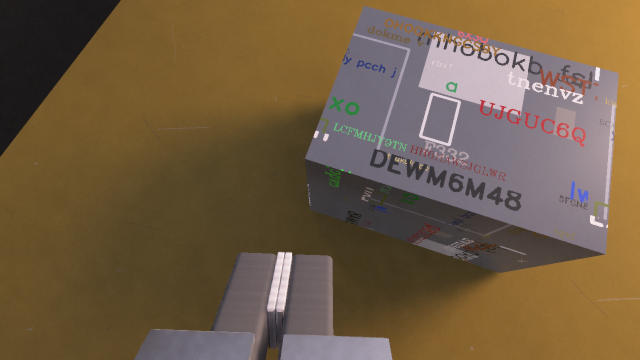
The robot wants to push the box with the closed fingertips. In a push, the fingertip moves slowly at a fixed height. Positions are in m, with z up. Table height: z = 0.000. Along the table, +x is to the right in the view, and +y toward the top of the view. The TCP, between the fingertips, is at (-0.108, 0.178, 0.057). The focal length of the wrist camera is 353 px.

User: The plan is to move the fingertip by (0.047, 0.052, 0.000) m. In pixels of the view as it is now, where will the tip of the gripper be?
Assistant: (431, 110)

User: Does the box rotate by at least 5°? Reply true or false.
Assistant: true
